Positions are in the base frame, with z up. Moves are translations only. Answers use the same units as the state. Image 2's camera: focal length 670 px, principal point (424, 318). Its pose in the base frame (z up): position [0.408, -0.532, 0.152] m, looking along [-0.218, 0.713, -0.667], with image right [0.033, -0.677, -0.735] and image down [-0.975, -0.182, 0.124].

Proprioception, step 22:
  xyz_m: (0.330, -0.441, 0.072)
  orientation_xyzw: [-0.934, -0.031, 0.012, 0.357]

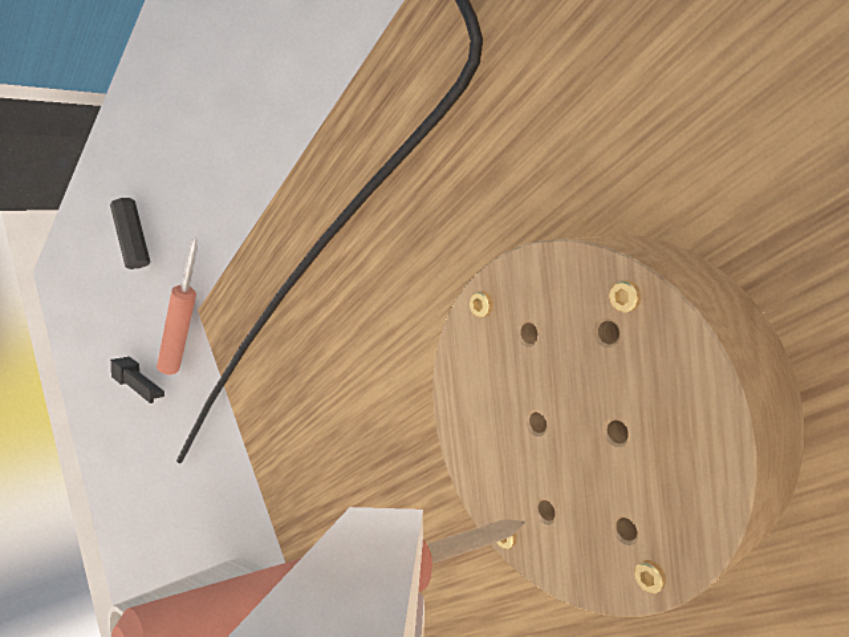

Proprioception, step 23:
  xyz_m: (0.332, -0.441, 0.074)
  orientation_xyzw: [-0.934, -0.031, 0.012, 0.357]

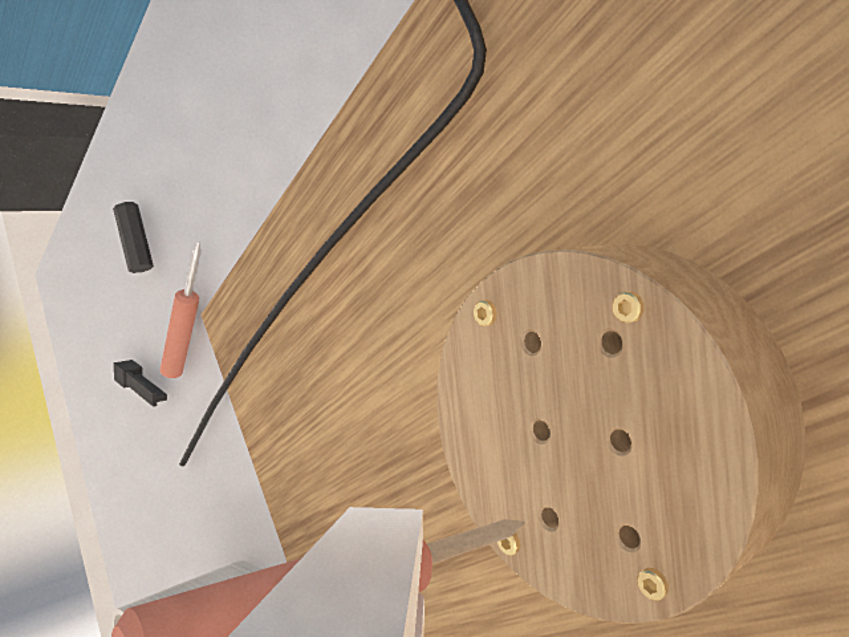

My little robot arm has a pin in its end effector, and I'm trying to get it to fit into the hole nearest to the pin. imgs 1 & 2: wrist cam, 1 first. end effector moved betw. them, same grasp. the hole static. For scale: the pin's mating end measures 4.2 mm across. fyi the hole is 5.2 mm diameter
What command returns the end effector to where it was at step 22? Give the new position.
(0.330, -0.441, 0.072)
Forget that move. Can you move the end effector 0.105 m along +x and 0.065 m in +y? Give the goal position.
(0.437, -0.376, 0.074)
